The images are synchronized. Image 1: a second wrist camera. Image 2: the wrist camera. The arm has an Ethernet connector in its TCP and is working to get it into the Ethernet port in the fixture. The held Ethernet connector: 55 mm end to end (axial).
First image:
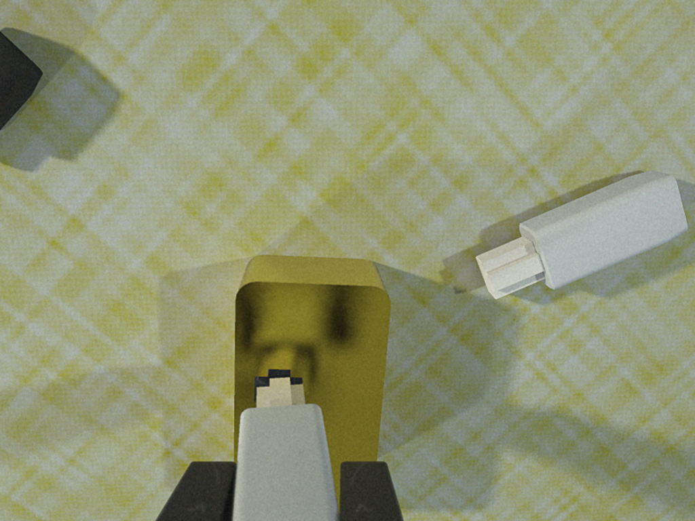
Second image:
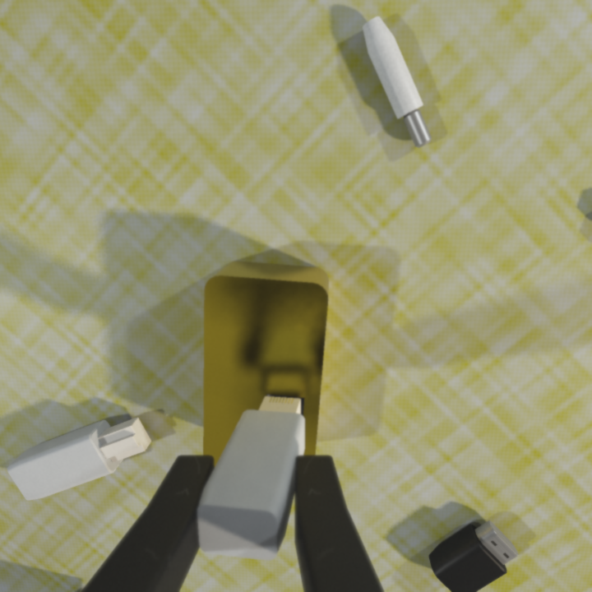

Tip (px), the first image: (280,396)
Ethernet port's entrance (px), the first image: (278,389)
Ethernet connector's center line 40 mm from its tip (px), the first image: (285,505)
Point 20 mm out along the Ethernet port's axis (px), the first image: (274,434)
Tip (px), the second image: (282,406)
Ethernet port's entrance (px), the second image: (285,406)
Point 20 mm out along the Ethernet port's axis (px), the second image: (278,440)
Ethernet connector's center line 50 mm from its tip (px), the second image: (242,516)
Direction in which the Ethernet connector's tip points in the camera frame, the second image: [0.14, -0.25, 0.96]
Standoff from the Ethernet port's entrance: 1.9 mm
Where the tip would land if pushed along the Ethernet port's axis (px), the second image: (283,403)
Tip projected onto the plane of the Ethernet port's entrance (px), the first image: (280,393)

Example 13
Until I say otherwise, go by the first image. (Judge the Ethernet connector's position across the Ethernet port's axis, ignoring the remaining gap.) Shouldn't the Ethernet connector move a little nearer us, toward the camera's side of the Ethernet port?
Yes

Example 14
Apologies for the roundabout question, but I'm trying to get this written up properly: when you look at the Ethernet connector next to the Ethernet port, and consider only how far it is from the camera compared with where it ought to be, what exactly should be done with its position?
Move it closer to the camera

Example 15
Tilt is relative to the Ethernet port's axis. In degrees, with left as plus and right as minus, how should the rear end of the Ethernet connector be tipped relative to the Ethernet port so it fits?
+4°

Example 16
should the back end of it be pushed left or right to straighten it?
left

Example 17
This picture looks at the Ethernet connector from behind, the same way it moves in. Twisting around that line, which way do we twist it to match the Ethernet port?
Clockwise.

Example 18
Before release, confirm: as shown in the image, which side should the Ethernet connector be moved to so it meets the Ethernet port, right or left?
Left

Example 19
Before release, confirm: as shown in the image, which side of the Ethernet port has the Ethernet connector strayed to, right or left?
Right

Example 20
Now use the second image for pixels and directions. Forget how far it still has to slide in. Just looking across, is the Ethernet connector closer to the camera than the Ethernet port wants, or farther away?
closer

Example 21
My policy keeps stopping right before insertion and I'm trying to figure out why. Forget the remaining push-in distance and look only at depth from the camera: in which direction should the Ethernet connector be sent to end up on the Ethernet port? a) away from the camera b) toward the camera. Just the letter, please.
a

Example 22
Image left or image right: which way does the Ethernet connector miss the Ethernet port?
Image left

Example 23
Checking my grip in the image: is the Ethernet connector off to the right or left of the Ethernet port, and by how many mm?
Left, 0.7 mm
